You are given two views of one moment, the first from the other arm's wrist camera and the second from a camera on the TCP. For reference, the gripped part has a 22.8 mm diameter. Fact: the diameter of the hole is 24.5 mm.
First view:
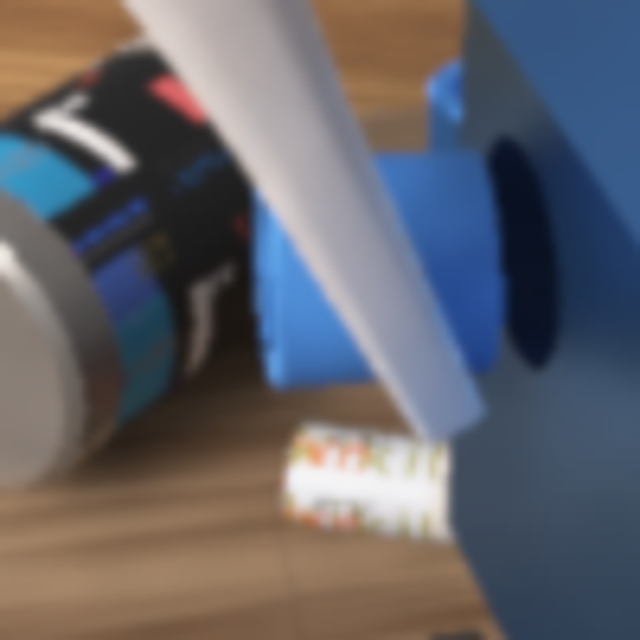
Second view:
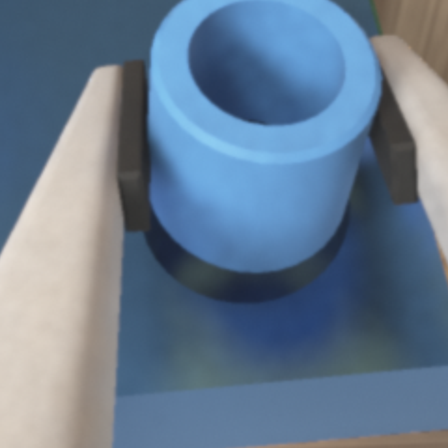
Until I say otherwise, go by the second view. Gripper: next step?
Swing the gripped part's back end 8° to the left, pivoting on its leading end. Shift the gripped part 0.6 mm to the left and 0.7 mm nearer to the camera. Then guide it straight in.
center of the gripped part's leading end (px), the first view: [480, 260]
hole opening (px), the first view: [519, 253]
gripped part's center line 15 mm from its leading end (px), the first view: [332, 271]
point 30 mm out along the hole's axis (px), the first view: [228, 298]
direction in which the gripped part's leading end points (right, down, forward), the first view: [0.96, -0.06, 0.26]
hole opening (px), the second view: [243, 200]
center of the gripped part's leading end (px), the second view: [246, 176]
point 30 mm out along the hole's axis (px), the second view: [226, 37]
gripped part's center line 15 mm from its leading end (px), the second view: [259, 98]
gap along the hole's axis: 4.0 mm
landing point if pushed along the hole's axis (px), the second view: [247, 194]
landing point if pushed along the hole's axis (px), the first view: [517, 255]
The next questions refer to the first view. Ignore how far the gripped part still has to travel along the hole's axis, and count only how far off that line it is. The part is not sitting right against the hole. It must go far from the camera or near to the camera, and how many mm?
Near to the camera, by 0.9 mm.
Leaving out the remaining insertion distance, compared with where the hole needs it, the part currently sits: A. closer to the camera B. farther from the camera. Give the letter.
B
